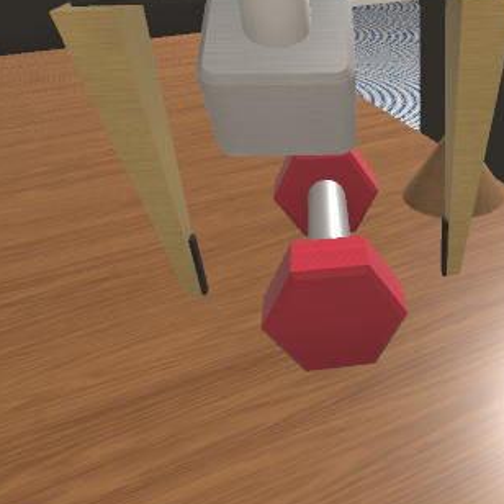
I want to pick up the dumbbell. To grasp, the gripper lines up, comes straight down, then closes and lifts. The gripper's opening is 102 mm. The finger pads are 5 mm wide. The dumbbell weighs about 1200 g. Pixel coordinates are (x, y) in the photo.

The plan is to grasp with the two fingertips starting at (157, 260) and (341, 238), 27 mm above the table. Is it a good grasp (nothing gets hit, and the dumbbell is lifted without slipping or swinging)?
No
